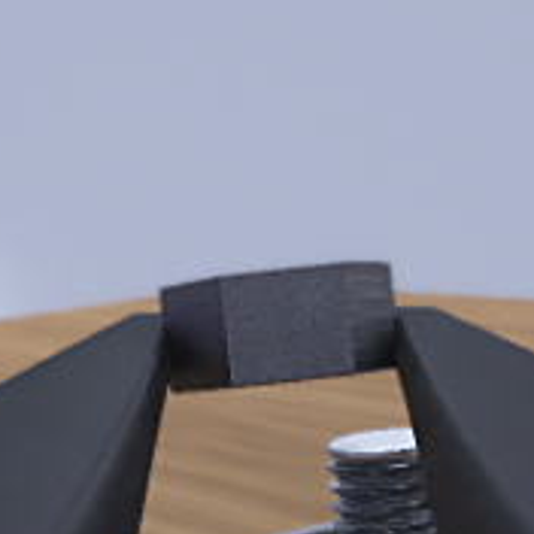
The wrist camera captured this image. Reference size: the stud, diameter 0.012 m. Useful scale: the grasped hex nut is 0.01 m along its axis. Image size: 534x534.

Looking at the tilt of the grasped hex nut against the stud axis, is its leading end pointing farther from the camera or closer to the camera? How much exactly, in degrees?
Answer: 8° closer
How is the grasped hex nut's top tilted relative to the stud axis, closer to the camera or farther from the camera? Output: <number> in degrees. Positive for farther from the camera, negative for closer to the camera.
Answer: 8
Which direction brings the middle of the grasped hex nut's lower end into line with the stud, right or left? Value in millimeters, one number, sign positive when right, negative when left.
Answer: 9
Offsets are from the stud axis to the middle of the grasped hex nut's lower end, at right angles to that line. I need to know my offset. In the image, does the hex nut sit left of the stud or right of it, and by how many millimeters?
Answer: Left of it, 9 mm
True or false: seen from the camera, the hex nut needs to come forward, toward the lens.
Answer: False
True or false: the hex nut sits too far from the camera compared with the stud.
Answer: False
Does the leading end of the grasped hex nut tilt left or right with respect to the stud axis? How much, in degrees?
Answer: 1° right
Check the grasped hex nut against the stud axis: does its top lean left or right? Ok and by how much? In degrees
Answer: 1° left
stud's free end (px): [384, 440]
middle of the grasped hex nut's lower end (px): [286, 381]
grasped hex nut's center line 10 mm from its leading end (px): [274, 276]
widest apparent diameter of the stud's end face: 118 px
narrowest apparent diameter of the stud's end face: 22 px
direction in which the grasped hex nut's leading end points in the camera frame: [0.11, 0.99, -0.01]
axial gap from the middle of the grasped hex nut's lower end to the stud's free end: 7 mm
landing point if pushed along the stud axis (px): [294, 457]
